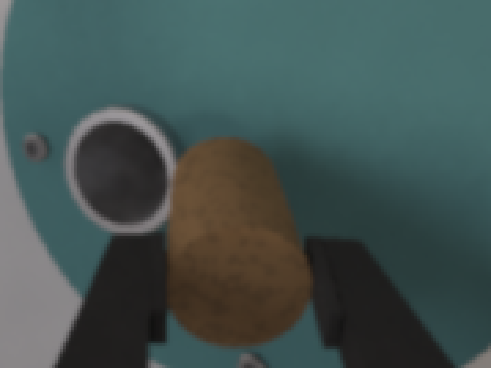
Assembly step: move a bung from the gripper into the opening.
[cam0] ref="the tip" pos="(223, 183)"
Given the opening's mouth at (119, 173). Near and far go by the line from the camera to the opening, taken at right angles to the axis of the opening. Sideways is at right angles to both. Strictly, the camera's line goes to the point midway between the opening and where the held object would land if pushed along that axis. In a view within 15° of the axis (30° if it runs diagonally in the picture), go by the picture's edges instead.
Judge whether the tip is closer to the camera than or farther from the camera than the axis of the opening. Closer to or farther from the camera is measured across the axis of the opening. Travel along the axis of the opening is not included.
closer

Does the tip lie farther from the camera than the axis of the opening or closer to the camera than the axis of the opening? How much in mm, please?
20.8 mm closer

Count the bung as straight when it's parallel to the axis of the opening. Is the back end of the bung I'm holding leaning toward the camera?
Yes.

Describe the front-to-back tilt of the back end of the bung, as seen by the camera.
Leaning toward the camera

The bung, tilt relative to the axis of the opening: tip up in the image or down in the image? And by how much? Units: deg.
24.5 deg up

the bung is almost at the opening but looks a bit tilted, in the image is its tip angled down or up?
its tip is angled up.

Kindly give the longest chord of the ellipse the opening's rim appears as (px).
109

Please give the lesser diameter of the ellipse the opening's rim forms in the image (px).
90

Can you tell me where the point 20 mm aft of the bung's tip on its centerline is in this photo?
(233, 249)

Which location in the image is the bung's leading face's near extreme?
(264, 152)

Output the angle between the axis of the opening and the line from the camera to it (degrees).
33.6

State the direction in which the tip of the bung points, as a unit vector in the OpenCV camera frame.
[0.01, -0.42, 0.91]

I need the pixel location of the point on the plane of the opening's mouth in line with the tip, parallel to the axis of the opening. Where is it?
(238, 173)
